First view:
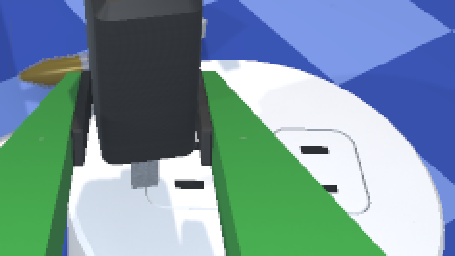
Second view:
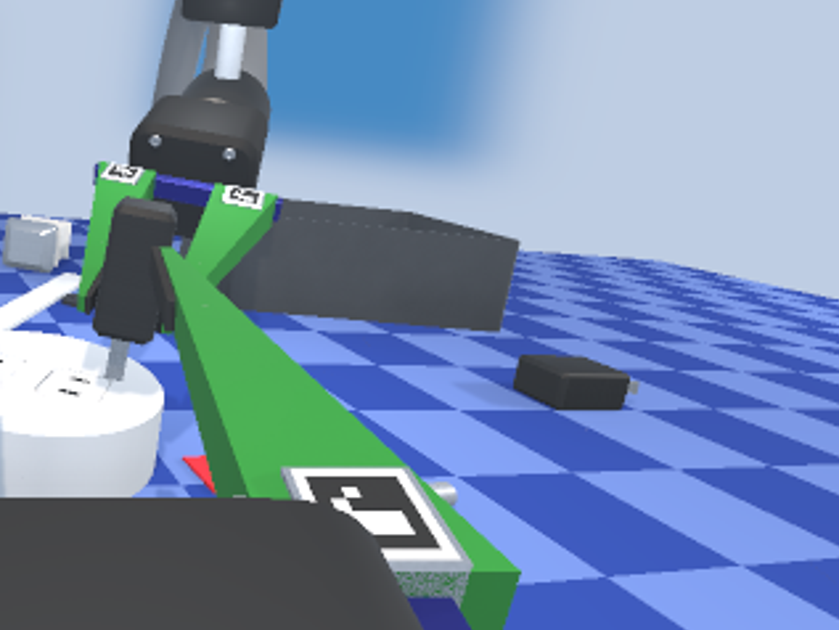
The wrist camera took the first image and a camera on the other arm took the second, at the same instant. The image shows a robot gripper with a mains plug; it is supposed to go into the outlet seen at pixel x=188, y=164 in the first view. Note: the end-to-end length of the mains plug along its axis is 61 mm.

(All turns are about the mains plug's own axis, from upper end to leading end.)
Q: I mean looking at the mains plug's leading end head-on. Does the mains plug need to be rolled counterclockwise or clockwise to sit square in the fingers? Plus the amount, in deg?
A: counterclockwise, 9°

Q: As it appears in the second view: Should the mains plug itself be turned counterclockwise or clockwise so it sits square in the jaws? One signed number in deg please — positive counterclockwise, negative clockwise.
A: -9

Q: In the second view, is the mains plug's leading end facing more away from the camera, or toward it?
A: away

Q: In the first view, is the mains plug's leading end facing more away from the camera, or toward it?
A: away
